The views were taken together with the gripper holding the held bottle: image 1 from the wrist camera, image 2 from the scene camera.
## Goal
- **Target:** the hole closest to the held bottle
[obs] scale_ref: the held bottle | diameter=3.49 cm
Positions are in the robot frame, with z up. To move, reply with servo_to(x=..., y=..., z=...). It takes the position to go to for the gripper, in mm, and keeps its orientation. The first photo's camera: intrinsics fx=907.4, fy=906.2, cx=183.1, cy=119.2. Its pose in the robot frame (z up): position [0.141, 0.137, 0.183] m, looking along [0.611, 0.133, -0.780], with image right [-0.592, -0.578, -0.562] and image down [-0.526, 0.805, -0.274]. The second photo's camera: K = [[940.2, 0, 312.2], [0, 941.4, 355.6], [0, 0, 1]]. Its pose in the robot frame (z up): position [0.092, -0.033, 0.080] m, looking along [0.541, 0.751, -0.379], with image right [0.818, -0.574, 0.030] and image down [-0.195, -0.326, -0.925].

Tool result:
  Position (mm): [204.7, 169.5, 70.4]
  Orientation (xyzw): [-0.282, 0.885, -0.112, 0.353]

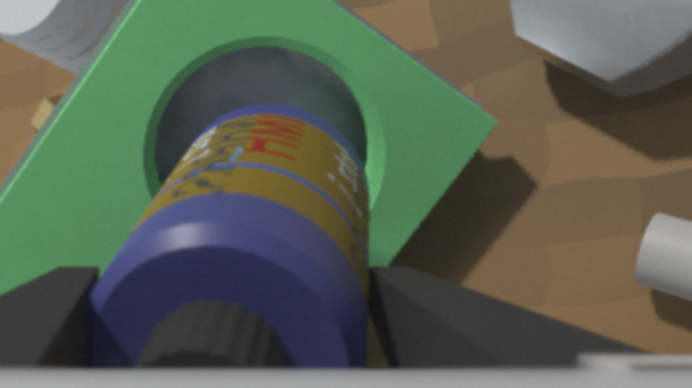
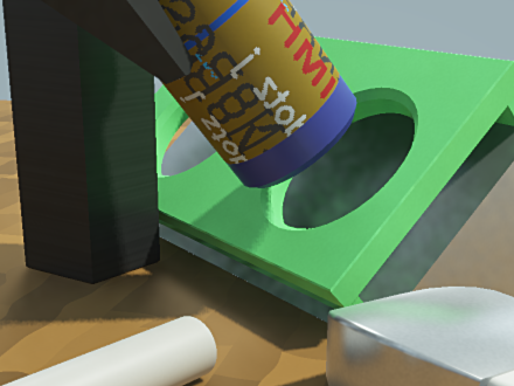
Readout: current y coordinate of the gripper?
169.5 mm
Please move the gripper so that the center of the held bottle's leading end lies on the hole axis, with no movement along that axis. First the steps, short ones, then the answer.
Now at [204.7, 169.5, 70.4]
Move by [2.8, -3.5, 2.7]
x: 204.7 + 2.8 = 207.5
y: 169.5 - 3.5 = 166.0
z: 70.4 + 2.7 = 73.1
Final answer: servo_to(x=207.5, y=166.0, z=73.1)
